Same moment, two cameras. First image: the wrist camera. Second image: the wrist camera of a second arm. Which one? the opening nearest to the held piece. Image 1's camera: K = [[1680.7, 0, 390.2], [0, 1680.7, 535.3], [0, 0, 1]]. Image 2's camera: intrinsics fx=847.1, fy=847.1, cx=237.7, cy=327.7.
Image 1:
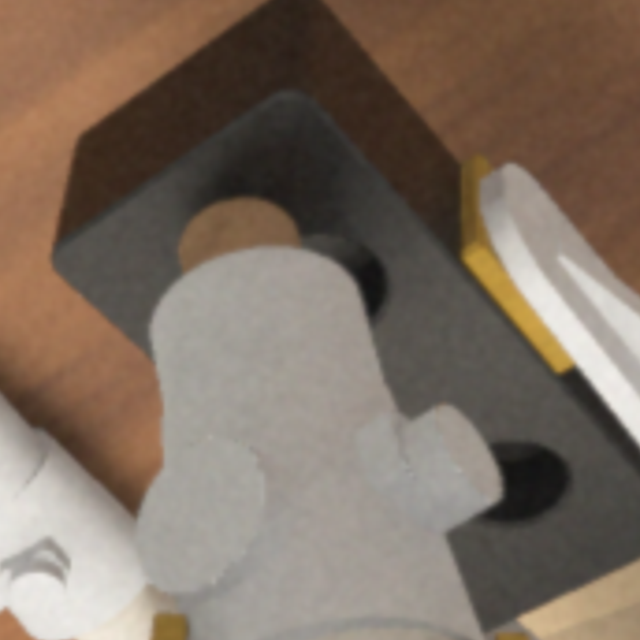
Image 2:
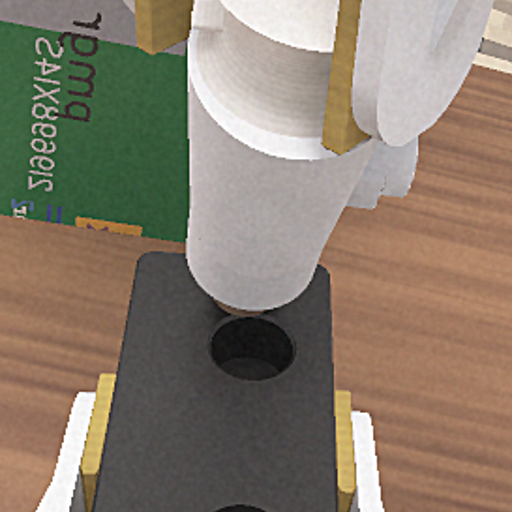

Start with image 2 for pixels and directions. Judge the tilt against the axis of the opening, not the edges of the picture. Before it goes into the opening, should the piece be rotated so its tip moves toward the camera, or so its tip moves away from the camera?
It should be rotated so its tip moves toward the camera.

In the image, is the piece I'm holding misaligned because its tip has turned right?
No

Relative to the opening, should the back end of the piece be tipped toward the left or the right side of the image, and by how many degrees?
Toward the left side, 4.1 degrees

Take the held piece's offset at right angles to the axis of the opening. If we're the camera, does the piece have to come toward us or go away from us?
toward us

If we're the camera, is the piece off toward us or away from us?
away from us

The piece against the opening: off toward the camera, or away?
away

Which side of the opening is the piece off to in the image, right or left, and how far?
Left, 1.8 mm
